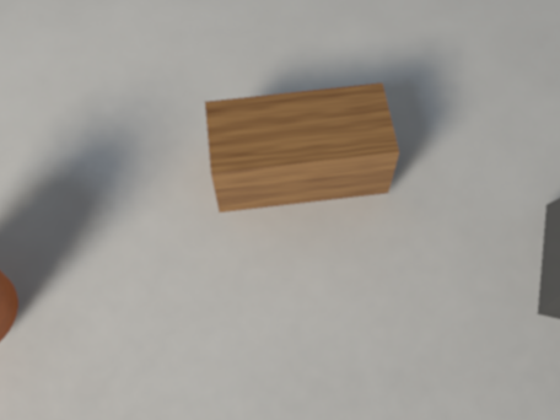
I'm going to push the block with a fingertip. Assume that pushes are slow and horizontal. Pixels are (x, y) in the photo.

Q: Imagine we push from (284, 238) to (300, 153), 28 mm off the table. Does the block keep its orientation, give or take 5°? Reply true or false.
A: true
